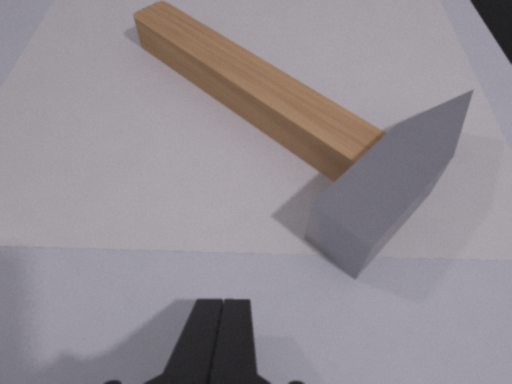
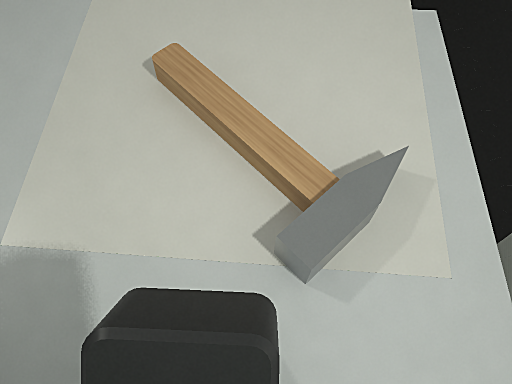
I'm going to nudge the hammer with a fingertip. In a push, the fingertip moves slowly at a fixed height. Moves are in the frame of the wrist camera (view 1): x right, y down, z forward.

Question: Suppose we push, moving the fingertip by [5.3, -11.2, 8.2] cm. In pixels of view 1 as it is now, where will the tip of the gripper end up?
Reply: [328, 77]

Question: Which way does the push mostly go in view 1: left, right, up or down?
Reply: up

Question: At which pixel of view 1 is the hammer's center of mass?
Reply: [376, 170]

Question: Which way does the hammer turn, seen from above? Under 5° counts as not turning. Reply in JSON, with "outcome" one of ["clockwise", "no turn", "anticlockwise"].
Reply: {"outcome": "clockwise"}

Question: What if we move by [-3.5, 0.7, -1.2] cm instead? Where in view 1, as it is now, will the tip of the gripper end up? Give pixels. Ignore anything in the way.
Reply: [115, 354]

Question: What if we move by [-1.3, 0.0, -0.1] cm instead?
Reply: [188, 321]
